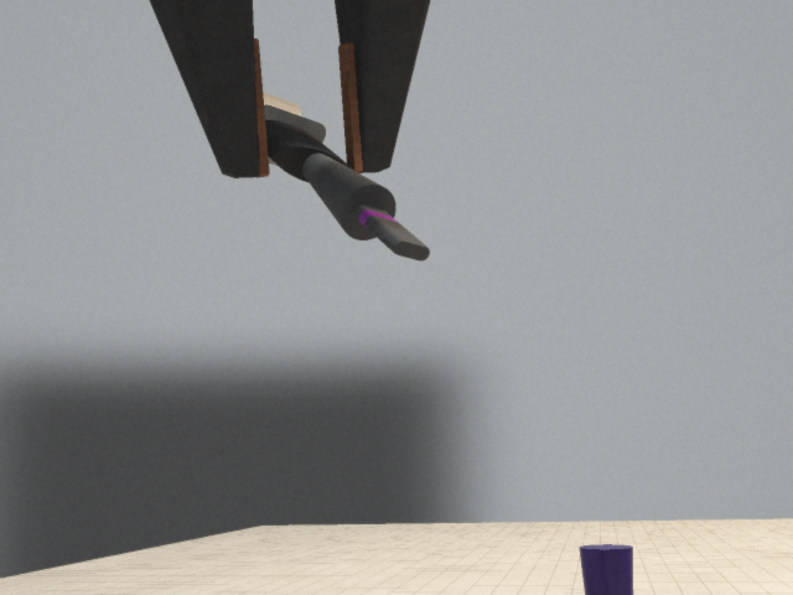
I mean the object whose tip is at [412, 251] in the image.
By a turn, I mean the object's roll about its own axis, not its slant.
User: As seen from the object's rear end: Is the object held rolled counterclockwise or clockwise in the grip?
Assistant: Counterclockwise

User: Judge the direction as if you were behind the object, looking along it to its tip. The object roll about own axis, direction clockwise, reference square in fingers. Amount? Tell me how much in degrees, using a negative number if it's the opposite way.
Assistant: -18

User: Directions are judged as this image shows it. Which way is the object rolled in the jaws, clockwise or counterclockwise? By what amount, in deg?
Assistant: Clockwise, 18 degrees
